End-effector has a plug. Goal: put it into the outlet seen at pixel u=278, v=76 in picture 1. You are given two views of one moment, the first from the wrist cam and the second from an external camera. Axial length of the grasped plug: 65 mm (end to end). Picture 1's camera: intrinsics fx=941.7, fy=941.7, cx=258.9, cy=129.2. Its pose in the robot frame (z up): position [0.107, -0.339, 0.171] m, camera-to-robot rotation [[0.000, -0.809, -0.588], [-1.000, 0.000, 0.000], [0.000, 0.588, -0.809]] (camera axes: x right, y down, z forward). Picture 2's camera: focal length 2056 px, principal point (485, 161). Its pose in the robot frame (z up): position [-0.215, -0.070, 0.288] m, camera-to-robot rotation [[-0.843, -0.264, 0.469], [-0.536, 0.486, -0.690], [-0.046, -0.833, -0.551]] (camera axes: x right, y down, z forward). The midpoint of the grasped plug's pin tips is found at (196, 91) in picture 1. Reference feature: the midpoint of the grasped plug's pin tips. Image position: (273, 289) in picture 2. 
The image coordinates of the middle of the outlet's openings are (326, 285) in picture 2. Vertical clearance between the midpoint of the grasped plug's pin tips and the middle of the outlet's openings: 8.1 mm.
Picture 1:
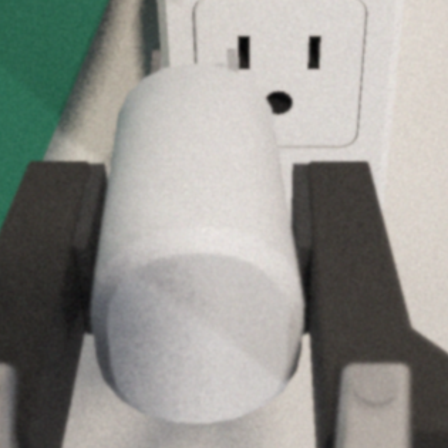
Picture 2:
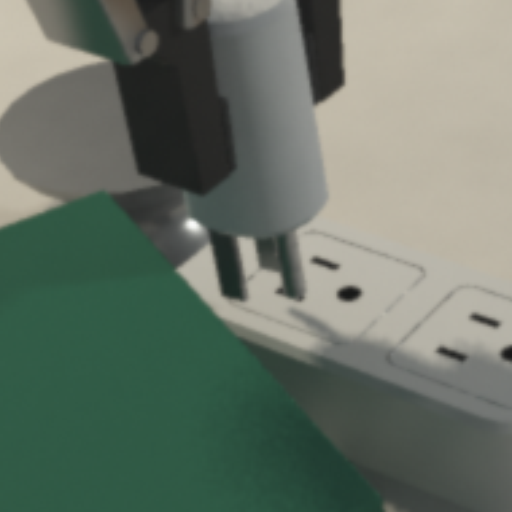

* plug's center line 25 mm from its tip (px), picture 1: (196, 164)
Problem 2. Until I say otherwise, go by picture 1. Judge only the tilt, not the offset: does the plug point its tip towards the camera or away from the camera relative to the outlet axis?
away
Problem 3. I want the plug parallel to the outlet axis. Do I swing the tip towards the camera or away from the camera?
towards
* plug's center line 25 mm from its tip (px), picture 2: (253, 182)
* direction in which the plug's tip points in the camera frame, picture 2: [0.12, 0.89, 0.44]
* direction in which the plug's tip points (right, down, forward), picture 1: [-0.06, -0.48, 0.87]
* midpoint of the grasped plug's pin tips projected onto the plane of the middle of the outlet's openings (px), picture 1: (198, 67)
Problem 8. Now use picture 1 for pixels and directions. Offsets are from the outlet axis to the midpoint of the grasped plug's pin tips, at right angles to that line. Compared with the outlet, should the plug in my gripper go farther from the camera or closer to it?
It should go farther from the camera.
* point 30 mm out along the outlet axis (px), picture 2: (314, 169)
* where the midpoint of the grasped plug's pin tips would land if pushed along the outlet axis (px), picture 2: (277, 320)
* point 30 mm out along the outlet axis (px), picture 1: (282, 179)
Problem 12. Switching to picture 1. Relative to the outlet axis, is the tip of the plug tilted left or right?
left
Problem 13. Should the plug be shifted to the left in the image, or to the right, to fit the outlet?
It should be shifted to the right.
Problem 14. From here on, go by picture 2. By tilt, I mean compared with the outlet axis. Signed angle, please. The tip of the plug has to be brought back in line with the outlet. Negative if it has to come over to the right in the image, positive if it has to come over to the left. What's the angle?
3°
